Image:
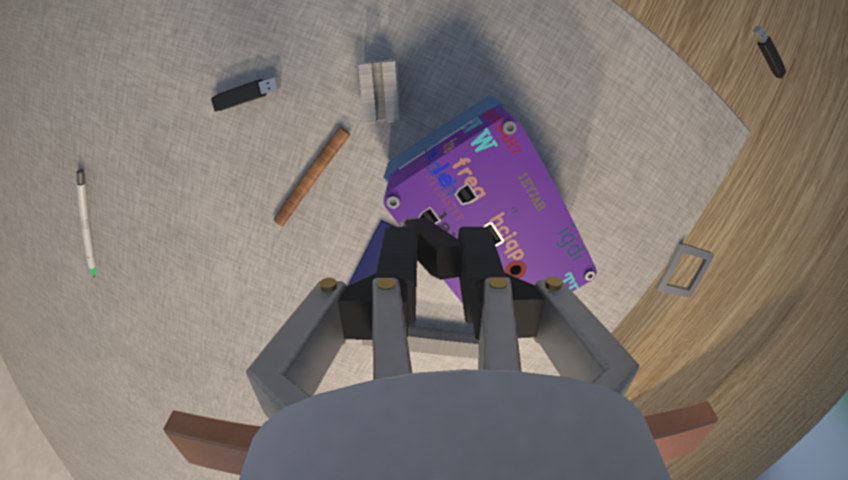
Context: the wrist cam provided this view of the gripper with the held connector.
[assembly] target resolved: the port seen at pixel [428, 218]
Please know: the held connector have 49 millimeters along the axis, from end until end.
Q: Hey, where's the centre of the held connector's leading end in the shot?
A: x=409, y=226

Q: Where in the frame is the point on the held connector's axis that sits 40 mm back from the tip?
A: x=440, y=253

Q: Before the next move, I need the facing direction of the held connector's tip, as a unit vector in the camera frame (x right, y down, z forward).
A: [-0.28, -0.24, 0.93]

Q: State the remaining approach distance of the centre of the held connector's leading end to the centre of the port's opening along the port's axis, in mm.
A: 31.7 mm

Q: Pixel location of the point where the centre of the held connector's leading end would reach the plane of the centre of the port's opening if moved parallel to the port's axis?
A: x=411, y=198

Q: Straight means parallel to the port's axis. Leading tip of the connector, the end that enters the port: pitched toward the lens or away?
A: Away

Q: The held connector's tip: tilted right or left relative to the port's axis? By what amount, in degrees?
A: left, 16 degrees

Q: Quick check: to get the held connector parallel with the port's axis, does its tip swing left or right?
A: right

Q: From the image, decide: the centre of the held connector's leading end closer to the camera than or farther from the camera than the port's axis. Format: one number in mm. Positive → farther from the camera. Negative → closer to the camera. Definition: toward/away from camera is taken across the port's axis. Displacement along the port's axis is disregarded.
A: -10.6

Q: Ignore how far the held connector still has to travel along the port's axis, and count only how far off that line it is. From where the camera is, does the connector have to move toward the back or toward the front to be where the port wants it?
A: back

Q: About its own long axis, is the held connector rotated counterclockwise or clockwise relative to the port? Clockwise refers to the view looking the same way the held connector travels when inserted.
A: clockwise
